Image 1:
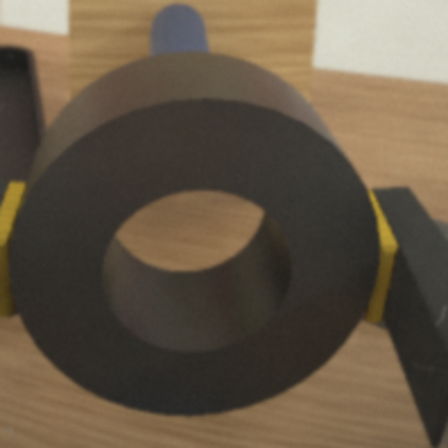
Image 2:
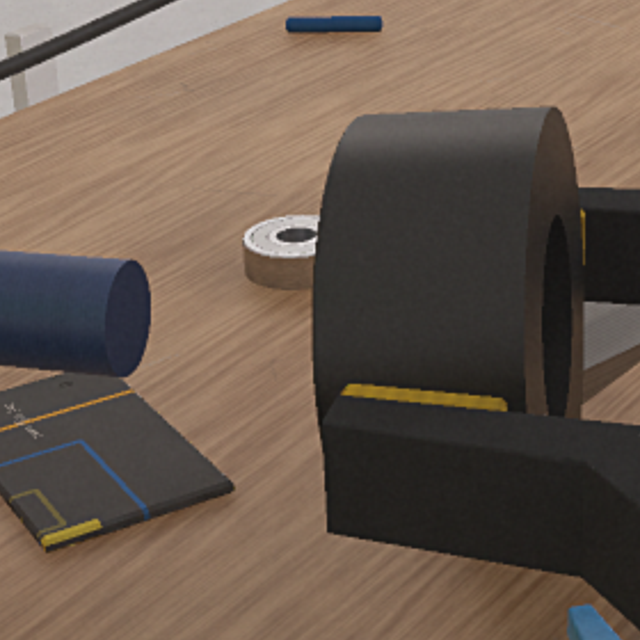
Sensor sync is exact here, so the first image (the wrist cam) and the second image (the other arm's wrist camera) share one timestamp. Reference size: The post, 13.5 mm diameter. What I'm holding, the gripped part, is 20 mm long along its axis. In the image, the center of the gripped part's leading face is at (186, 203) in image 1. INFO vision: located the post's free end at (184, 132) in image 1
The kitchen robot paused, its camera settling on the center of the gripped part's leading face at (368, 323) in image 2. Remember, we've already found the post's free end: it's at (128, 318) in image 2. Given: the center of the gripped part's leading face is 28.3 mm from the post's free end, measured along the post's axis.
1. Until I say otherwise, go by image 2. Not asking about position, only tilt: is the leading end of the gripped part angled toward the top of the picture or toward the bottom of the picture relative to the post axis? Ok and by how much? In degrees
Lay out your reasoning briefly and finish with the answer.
Leading end at (368, 323)
20 mm back along its center line: (556, 323)
If it were straight, that would be at (555, 339)
The difference has a component of 15.5 px toward the top of the picture
At about 9.66 px/mm, that's 15.5 / 9.66 = 1.6 mm
Its rear end leans asin(1.6 / 20) = 5° that way, so its leading end points toward the bottom of the picture
So: 5° down
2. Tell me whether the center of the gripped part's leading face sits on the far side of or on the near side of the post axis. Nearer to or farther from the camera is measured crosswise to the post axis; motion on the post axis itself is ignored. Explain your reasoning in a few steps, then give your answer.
Image 2: leading end at (368, 323), post at (128, 318)
Image 1: leading end at (186, 203), post at (184, 132)
Let g be the gap along the axis, d the offset away from image 2's camera, and s the offset downward in image 2
s ≈ -1.7 mm
In image 2 it looks 25.7 mm out along the axis: 0.92 g + 0.39 d = 25.7
In image 1 it looks -0.1 mm across the axis (right is positive): 0.85 d - 0.53 s = -0.1
Solving: g = 28.4 mm, d = -1.2 mm
So: near side
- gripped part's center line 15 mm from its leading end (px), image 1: (194, 254)
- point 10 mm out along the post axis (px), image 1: (185, 158)
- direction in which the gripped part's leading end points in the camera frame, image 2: [-0.95, 0.00, 0.32]
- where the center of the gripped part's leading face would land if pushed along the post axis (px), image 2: (125, 304)
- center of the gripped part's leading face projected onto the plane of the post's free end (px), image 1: (182, 122)
